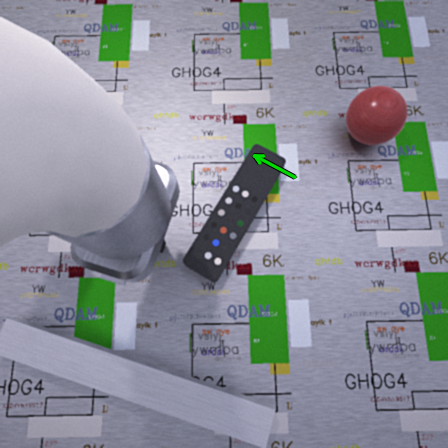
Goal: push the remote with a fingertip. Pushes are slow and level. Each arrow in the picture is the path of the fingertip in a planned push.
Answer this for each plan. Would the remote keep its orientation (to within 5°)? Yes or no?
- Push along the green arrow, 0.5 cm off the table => No
